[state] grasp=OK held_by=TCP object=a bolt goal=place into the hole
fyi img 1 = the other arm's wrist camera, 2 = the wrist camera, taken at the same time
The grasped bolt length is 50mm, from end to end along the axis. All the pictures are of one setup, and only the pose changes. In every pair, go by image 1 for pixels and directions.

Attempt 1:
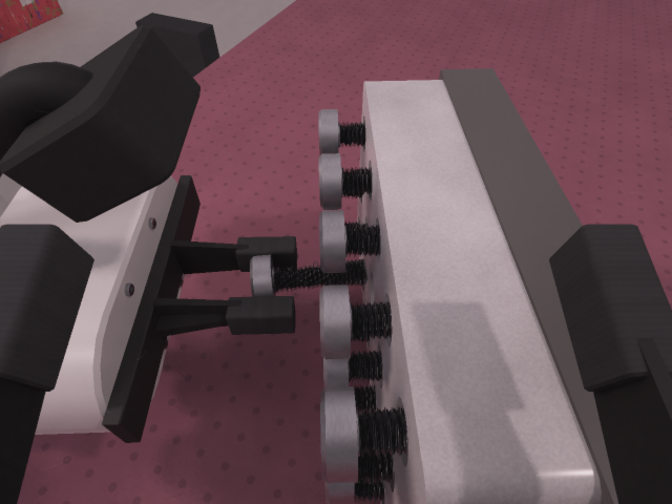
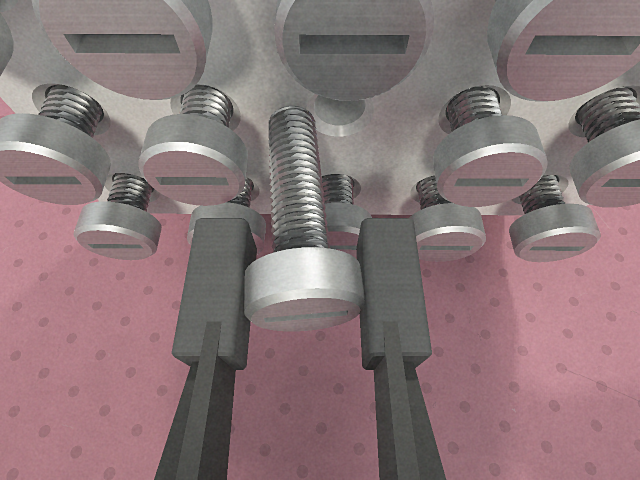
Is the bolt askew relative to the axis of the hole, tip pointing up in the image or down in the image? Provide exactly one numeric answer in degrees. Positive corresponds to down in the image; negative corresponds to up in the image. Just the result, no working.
-4

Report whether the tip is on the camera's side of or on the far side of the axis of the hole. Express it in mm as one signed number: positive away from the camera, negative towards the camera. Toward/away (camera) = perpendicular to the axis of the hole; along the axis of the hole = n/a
8

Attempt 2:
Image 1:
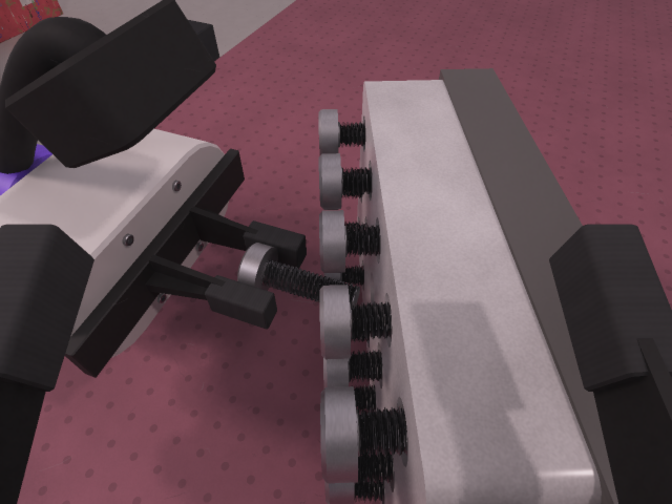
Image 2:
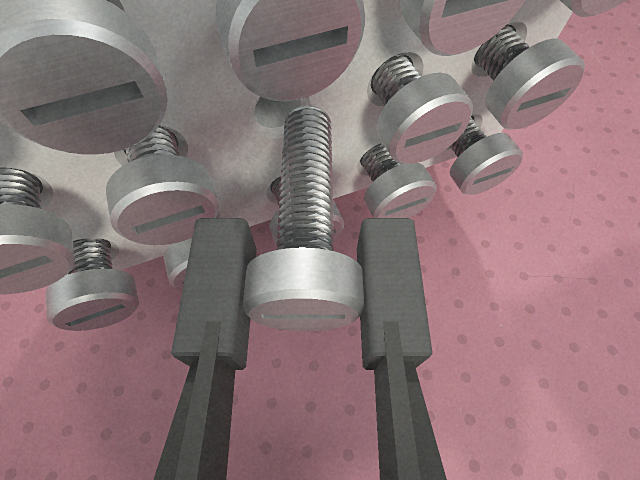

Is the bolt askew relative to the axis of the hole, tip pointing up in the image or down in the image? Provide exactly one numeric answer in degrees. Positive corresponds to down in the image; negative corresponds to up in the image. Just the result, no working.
18

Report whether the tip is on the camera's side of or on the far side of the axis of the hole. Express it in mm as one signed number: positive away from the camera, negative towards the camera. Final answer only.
-4
